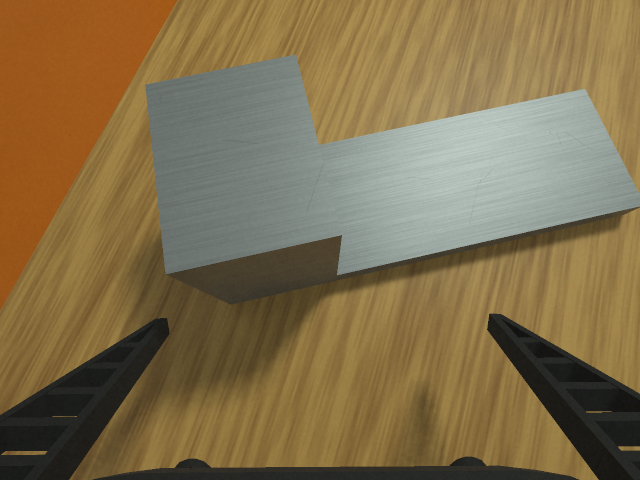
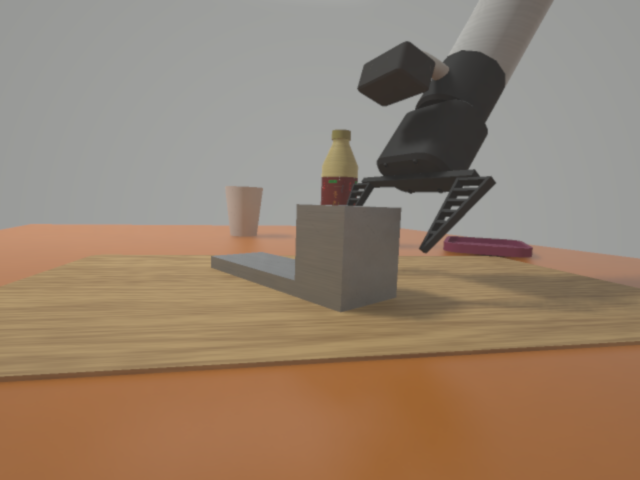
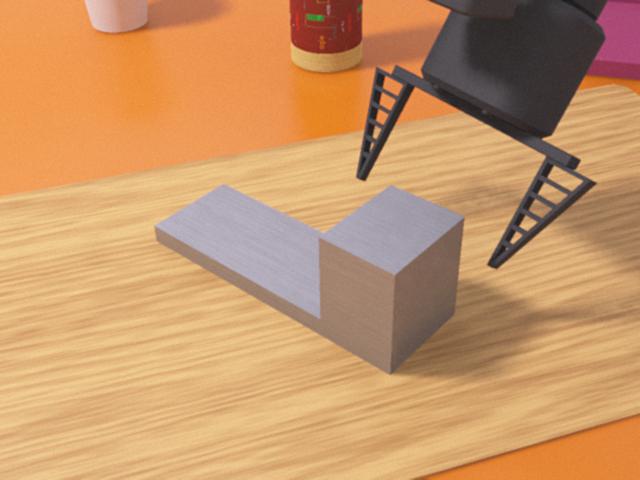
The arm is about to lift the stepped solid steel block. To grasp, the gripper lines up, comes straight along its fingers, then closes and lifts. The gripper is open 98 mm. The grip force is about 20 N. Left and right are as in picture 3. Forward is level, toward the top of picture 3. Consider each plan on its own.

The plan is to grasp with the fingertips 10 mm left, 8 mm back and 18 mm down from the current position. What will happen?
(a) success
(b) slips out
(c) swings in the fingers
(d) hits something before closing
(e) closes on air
b

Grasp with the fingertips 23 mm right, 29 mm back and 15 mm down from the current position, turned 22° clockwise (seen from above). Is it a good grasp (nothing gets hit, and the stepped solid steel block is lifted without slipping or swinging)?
No.
